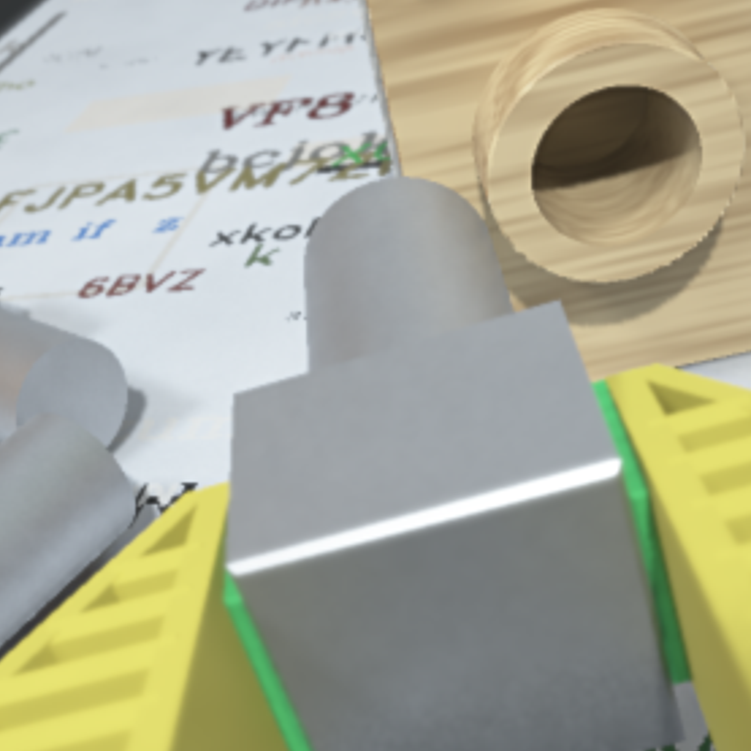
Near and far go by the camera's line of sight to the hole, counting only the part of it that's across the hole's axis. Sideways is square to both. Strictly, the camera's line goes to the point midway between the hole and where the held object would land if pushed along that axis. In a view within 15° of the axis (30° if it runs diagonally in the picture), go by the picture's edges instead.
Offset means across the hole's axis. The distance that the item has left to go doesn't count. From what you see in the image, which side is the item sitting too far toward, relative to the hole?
The left
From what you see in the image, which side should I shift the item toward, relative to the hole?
The right
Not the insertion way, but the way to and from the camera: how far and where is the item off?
11 mm too close to the camera
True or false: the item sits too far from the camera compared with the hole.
False
